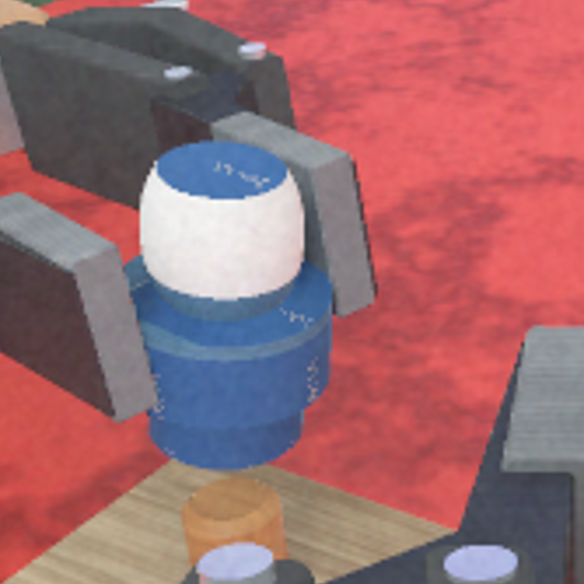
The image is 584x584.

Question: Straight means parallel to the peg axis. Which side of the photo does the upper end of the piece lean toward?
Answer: The right.

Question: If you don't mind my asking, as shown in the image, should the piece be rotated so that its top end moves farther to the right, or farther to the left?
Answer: Its top end should move 6° farther to the left.

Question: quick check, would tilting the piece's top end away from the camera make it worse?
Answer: no

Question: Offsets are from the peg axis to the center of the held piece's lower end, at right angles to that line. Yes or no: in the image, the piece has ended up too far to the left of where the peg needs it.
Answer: No

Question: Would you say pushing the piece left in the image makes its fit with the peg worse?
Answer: No

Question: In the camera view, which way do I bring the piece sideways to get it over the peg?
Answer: To the left
